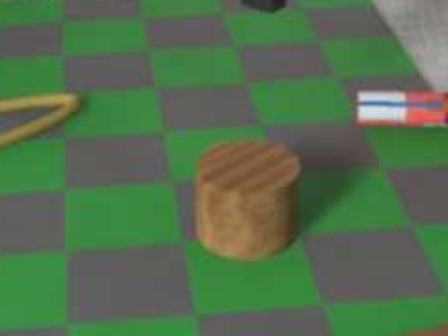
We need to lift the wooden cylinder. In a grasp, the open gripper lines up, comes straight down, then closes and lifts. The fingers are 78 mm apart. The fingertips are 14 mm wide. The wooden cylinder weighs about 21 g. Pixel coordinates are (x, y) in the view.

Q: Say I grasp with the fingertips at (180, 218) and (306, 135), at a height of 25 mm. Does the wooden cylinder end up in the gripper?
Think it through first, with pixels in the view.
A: Way in: clear.
The fingers overlap it by 4 mm from their tips.
Width at the pads: 38 mm
Once gripped, the pads press on it head-on.
Weight: about 21 g
Center of mass: (247, 198), 0 mm horizontally from the middle of where it's gripped
The pads can hold that.
Answer: Yes.
